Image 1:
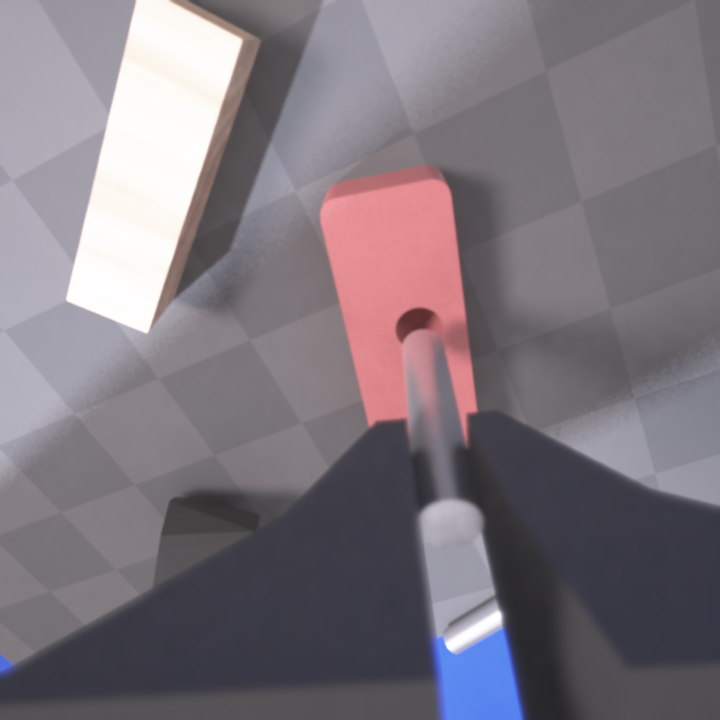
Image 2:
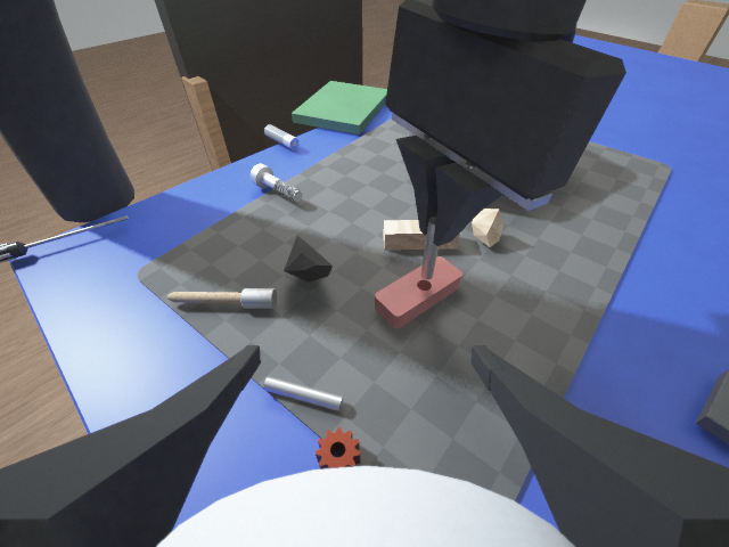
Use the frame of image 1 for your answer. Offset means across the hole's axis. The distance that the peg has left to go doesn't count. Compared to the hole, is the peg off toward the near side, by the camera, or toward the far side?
Toward the near side, 1 mm.
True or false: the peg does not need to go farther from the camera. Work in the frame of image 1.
False
